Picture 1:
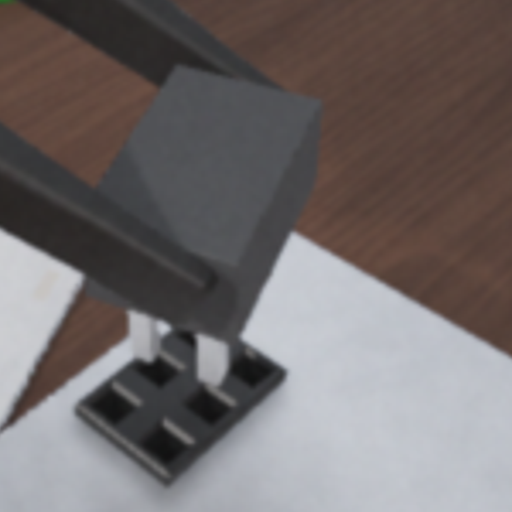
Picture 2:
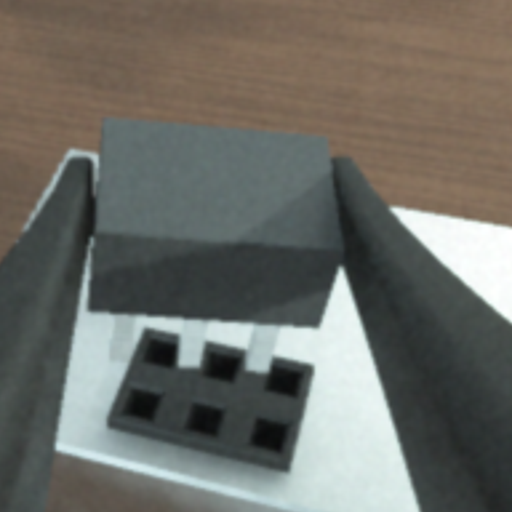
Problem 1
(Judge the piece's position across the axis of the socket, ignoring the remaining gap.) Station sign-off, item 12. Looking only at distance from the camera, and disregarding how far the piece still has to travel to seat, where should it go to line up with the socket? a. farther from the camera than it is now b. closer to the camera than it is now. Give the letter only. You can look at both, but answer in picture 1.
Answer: b
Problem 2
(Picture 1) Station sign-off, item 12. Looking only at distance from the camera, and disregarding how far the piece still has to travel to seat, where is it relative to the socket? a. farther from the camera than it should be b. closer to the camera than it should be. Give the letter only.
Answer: a
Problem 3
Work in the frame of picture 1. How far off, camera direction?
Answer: 4 mm too far from the camera.
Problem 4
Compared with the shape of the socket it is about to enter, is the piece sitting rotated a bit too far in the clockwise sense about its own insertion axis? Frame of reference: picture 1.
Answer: No
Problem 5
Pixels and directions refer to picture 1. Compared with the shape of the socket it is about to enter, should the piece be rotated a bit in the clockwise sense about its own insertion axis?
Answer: Yes
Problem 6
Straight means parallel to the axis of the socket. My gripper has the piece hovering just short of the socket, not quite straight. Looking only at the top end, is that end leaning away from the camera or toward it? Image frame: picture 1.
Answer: Toward the camera.
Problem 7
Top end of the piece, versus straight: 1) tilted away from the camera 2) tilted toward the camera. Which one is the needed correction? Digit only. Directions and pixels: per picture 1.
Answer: 1
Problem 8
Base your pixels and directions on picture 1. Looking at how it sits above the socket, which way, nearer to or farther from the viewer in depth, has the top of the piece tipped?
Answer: Toward the viewer
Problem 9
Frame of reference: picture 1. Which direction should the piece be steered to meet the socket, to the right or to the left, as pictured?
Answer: It should be steered to the left.
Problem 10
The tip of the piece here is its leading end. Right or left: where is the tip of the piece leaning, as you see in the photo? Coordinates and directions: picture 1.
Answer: right
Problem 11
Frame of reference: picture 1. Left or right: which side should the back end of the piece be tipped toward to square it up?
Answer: Right
